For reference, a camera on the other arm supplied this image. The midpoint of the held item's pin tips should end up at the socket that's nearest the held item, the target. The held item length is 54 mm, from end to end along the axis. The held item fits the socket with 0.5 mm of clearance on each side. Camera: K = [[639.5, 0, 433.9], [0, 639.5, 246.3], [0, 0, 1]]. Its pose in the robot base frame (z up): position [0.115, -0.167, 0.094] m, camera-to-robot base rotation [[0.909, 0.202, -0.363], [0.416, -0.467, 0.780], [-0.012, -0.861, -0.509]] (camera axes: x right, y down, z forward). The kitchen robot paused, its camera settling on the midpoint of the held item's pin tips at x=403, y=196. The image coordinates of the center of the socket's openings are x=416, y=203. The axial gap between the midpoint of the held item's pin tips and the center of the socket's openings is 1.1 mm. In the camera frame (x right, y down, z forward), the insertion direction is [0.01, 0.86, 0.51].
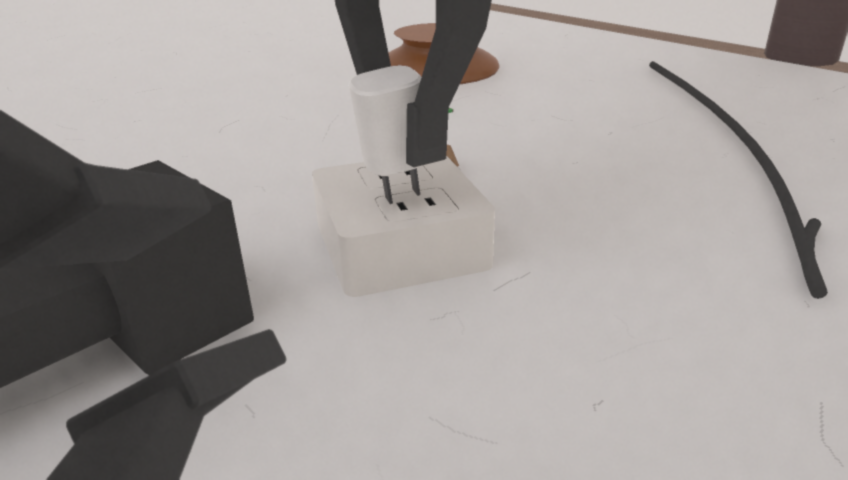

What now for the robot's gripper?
Tilt the held item's top 6° to the right and 5° away from the viewer, pivoting on its tip. Roll it 3° clockwise, as seen from its top. Move the held item 5.5 mm to the right and 4.9 mm toward the viewer. Then slide it straight in.
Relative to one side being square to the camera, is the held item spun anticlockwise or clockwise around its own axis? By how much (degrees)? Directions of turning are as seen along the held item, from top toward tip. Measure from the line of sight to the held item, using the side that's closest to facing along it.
Anticlockwise, 15°
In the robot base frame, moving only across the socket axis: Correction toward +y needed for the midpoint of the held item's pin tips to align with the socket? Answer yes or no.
No
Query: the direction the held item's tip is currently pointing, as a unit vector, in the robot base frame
[0.04, 0.13, -0.99]
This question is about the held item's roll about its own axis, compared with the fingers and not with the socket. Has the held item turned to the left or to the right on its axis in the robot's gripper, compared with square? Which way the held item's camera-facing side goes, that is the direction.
Left
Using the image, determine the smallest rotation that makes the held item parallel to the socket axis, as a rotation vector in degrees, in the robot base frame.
[-7, 2, 0]
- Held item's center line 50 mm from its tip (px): x=385, y=87
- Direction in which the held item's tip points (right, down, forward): [0.10, 0.80, 0.59]
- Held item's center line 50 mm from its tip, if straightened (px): x=398, y=83
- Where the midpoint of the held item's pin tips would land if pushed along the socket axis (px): x=403, y=199
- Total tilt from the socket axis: 8°
